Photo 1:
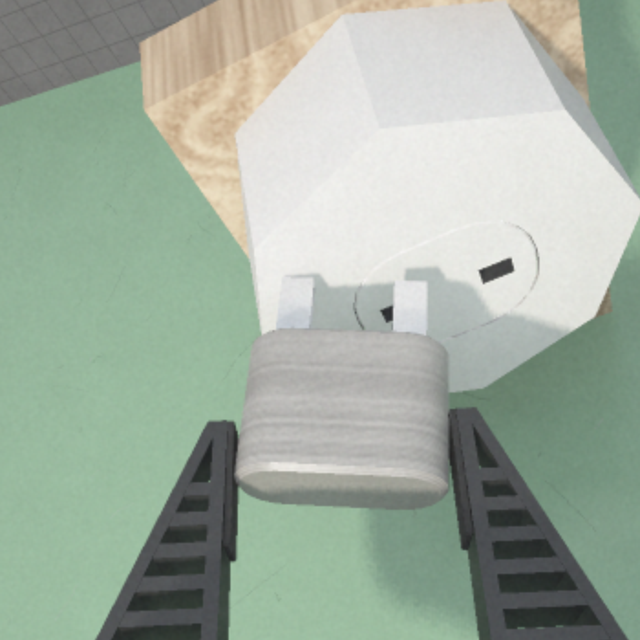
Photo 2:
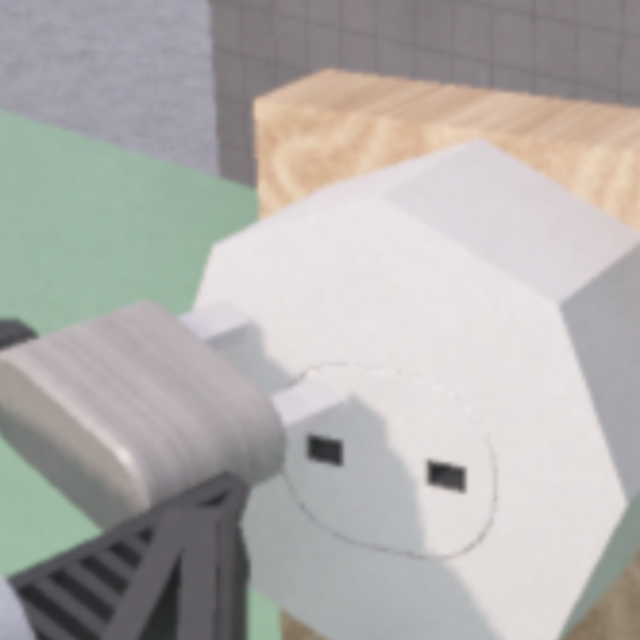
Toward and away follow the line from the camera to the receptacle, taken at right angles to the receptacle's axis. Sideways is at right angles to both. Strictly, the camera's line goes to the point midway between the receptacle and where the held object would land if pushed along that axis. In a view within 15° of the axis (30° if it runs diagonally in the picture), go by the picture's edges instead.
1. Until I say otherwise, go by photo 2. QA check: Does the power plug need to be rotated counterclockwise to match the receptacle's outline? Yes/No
Yes
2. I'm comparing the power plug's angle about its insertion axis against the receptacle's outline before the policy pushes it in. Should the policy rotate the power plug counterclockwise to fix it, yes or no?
Yes.
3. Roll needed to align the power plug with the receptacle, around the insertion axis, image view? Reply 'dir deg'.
ccw 20
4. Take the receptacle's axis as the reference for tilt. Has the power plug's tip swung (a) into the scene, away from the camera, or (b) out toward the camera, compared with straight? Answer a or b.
b
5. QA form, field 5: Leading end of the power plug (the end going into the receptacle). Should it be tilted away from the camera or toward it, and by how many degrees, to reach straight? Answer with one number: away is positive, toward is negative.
12°
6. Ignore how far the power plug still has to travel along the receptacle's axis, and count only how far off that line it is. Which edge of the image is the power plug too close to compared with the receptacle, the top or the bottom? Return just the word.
top
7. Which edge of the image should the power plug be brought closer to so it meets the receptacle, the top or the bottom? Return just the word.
bottom
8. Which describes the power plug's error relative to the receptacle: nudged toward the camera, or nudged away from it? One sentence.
It's nudged away from the camera.
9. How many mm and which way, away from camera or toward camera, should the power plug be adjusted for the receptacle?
1.5 mm toward the camera.
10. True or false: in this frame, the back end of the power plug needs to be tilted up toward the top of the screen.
False
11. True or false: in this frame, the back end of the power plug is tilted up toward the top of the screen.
True
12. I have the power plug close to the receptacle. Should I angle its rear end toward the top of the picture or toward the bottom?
Bottom
